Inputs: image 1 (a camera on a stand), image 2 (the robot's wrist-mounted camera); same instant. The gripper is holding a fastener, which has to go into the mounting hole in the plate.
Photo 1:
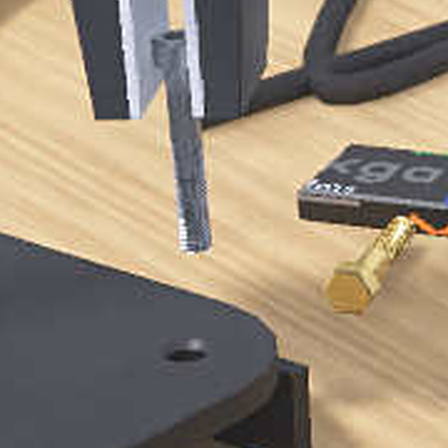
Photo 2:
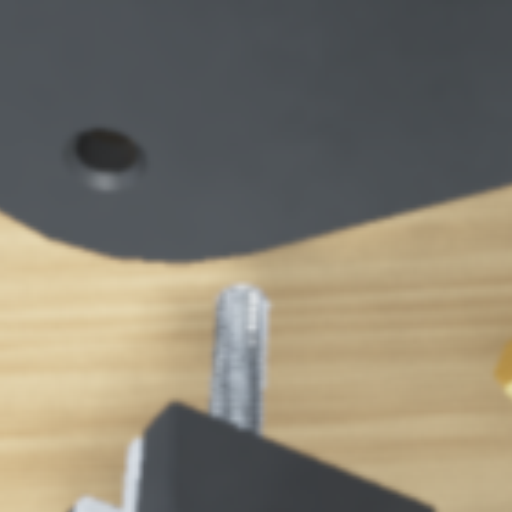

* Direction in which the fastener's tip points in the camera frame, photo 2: [0.00, -0.73, 0.68]
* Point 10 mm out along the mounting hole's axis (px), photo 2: (85,255)
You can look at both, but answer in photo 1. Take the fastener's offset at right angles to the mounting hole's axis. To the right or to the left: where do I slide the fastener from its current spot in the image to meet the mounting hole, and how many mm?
To the left, 1.9 mm
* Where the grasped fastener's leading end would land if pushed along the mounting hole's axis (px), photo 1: (199,307)
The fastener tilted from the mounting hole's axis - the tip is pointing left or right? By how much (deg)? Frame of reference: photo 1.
Right, 2°
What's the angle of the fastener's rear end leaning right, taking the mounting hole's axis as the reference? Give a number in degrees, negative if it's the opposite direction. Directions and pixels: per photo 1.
-2
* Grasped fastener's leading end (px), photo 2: (242,301)
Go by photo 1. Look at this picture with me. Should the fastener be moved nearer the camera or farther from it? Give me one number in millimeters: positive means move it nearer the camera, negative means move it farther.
+12.5 mm
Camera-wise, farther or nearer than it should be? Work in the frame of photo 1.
Farther
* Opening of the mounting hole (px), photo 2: (104,159)
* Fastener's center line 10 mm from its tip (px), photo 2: (236,404)
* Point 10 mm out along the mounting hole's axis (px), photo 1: (181,274)
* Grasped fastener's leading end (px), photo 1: (196,248)
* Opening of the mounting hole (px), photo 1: (186,350)
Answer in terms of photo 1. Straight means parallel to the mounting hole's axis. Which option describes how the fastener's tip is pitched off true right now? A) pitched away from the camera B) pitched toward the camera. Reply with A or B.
B
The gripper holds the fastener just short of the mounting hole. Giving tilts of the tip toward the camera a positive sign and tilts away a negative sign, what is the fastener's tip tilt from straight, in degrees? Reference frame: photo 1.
+2°
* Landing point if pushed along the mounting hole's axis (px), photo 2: (251,225)
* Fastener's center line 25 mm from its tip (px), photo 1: (178,54)
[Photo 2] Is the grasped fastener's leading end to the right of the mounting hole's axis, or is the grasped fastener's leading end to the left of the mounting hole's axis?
Right
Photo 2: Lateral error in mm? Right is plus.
11.8 mm
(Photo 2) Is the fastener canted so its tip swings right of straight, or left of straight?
Left
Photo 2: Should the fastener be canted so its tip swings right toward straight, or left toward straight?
Right
